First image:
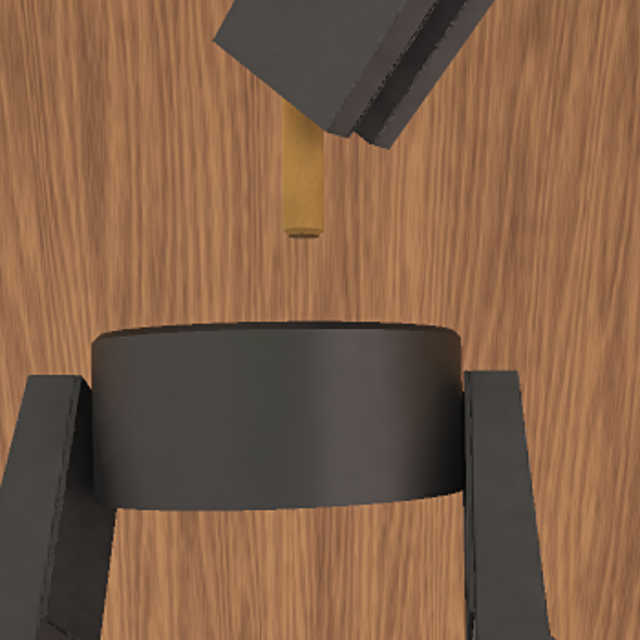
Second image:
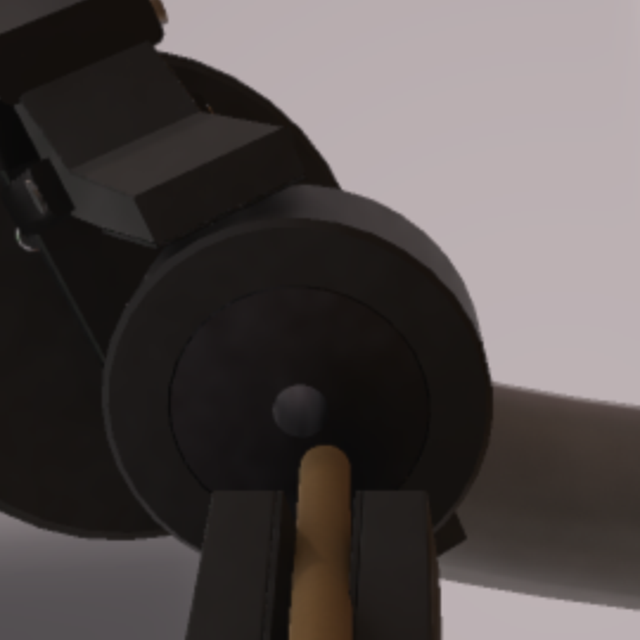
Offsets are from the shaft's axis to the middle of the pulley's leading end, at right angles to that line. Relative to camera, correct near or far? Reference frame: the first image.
Far
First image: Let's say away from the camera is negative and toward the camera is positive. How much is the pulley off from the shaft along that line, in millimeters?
+2 mm
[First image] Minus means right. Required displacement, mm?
-3 mm
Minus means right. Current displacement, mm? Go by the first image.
3 mm
